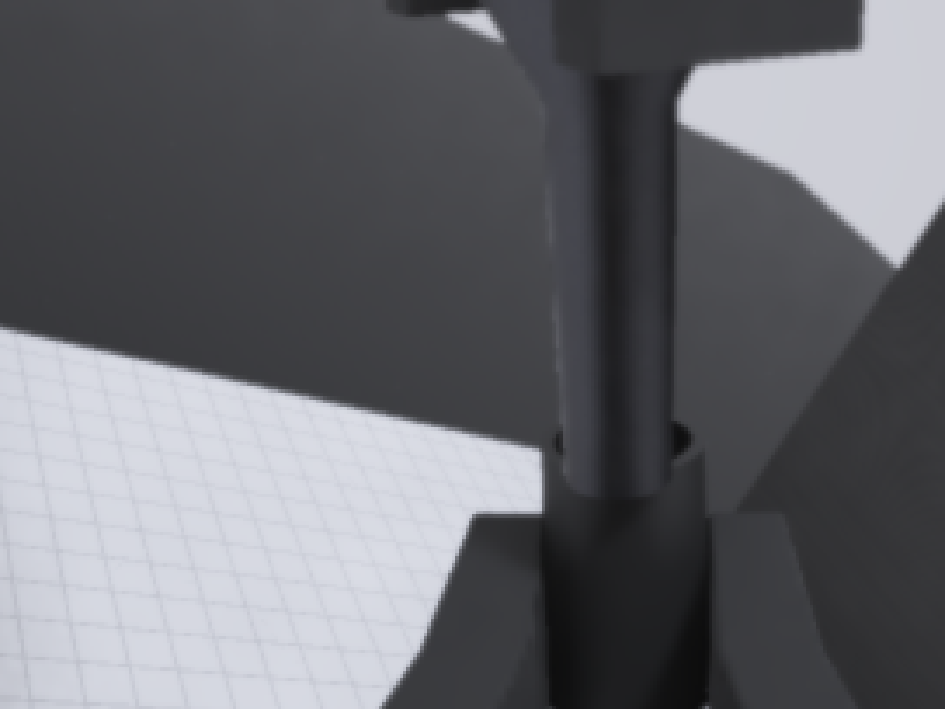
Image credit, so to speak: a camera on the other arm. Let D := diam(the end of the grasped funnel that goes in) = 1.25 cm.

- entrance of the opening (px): [623, 439]
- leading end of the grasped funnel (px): [618, 475]
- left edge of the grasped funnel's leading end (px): [565, 477]
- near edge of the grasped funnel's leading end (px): [619, 499]
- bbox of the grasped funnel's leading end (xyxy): [565, 453, 671, 499]
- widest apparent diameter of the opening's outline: 139 px
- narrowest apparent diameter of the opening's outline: 57 px
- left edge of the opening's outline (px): [553, 442]
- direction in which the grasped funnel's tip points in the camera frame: [0.02, 0.99, 0.16]
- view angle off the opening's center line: 67°
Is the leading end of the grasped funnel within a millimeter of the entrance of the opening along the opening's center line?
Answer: yes
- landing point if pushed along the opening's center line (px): [618, 476]
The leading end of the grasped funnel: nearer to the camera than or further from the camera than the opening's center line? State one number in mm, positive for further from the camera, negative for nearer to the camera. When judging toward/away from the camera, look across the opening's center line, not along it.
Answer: -8.4
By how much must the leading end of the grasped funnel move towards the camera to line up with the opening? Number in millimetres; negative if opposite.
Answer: -8.4
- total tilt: 0°
